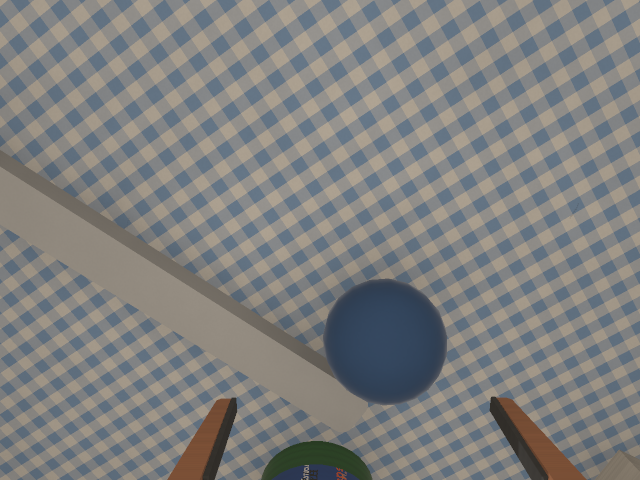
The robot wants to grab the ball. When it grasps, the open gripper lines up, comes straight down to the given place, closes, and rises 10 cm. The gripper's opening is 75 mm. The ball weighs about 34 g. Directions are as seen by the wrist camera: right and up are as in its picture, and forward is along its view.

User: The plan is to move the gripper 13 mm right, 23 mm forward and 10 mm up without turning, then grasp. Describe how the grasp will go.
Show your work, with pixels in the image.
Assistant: Open fingertips: [287, 349] and [499, 347]
Their height above the table: 39 mm
Way in: clear.
The fingers overlap it by 9 mm from their tips.
They meet a corner or a slope.
That's too steep for friction to hold.
Answer: It slips out of the fingers as they lift.

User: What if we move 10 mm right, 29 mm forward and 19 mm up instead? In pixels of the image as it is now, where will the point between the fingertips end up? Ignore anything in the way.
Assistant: [382, 319]
